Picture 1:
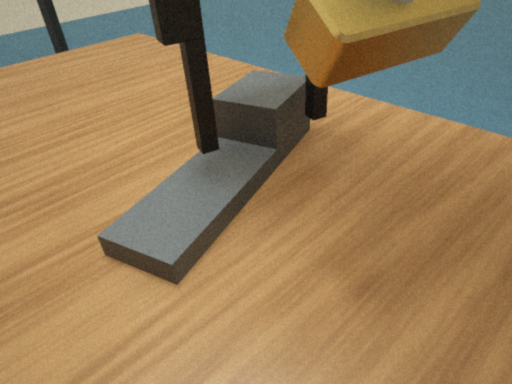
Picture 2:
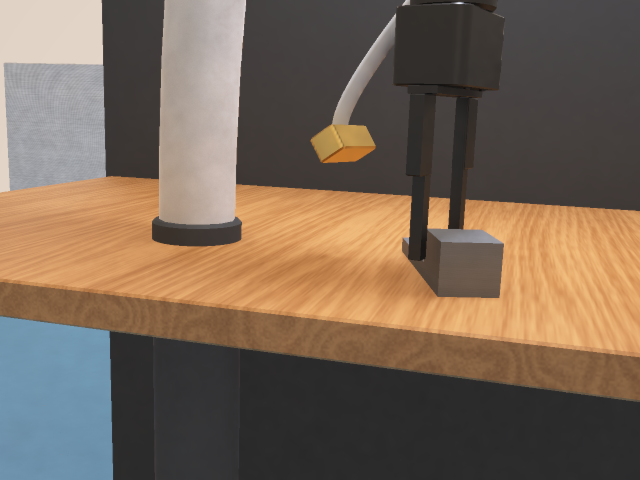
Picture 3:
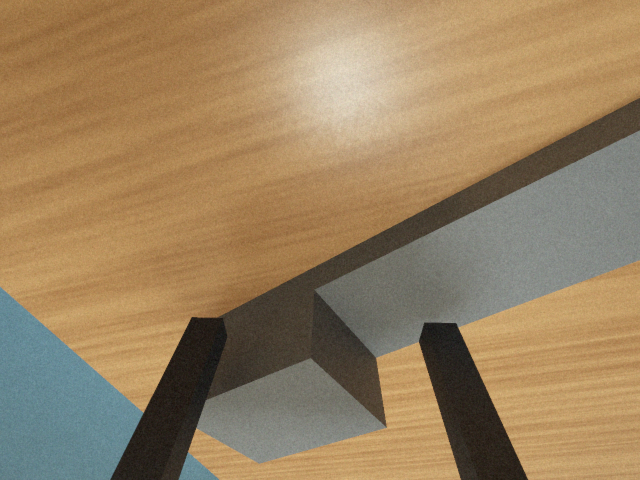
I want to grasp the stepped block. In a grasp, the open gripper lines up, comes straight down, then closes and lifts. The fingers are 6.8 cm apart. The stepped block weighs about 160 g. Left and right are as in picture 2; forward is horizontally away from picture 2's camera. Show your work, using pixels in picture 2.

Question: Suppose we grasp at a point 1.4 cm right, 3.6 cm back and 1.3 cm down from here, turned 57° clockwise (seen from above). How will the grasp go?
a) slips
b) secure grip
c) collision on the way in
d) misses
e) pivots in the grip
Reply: Open fingertips: [417, 276] and [506, 279]
Their height above the table: 1.0 cm
Way in: clear.
The fingers overlap it by 3.1 cm from their tips.
Width at the pads: 4.6 cm
Once gripped, the pads press on it head-on.
Weight: about 160 g
Center of mass: [451, 259], 4.2 cm horizontally from the middle of where it's gripped
The pads can hold that.
Answer: b
